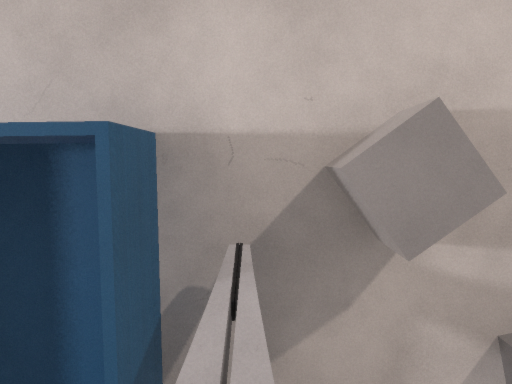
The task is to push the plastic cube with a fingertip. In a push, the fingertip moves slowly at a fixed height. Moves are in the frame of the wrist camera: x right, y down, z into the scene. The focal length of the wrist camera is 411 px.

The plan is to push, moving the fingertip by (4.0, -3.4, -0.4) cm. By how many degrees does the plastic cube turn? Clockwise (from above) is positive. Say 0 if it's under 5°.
17

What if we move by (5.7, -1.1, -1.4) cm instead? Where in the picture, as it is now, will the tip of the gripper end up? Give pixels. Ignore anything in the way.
(402, 226)

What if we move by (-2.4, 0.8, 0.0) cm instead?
(176, 273)

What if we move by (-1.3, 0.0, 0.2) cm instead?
(206, 251)
